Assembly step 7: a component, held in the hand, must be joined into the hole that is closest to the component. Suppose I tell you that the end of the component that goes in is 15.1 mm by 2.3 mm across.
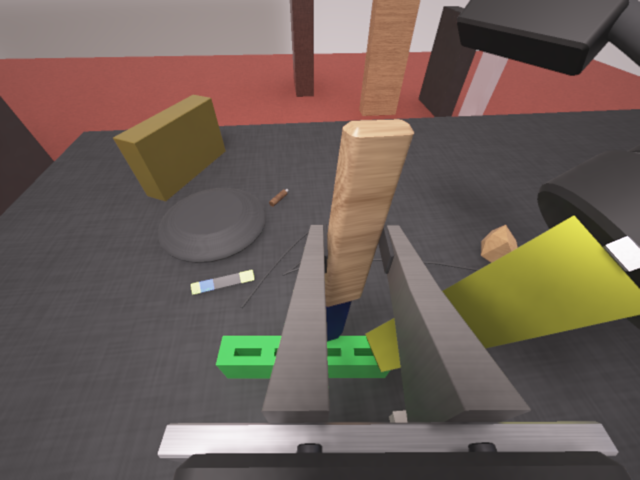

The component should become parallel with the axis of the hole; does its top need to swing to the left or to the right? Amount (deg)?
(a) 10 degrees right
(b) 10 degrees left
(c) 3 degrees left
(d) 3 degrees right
c
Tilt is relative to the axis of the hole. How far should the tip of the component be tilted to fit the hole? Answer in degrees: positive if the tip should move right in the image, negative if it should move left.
+3°
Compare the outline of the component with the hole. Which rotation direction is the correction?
Clockwise
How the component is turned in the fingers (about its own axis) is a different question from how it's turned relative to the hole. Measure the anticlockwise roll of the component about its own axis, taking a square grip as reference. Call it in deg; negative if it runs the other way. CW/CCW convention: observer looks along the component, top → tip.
19
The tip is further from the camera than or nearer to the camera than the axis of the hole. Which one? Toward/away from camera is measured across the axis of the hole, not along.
further
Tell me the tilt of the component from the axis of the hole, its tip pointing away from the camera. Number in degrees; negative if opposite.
-7
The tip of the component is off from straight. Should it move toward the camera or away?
away
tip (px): (329, 340)
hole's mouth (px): (327, 352)
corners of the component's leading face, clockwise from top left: (321, 341), (337, 336), (338, 338), (321, 343)
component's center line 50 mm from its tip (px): (340, 293)
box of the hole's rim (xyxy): [314, 348, 341, 356]
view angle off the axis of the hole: 19 degrees
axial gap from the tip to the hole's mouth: 9.8 mm
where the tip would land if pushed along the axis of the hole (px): (329, 345)
